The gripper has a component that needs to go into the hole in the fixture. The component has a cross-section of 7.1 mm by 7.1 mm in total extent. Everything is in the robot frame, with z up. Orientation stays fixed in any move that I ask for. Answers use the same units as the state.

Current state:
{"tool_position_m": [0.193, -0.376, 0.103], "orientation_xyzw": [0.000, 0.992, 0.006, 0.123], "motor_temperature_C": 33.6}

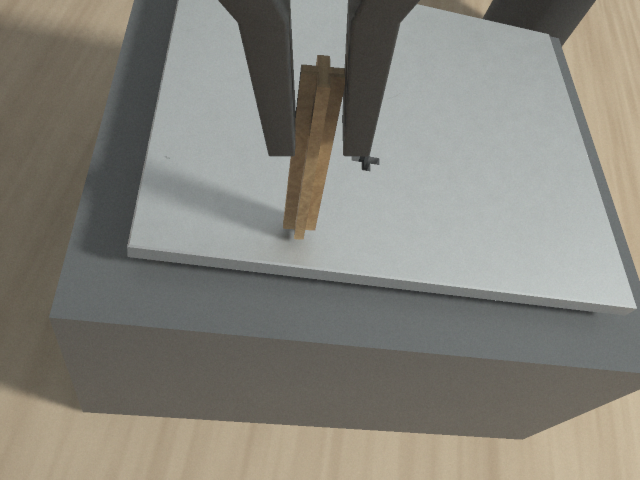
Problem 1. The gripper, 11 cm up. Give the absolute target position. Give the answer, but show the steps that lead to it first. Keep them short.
Now at [0.193, -0.376, 0.103]
Move by [0.000, 0.000, 0.110]
x: 0.193 + 0.000 = 0.193
y: -0.376 + 0.000 = -0.376
z: 0.103 + 0.110 = 0.213
Final answer: [0.193, -0.376, 0.213]

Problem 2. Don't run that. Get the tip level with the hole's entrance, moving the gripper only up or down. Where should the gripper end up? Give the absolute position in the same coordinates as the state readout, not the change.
[0.193, -0.376, 0.101]
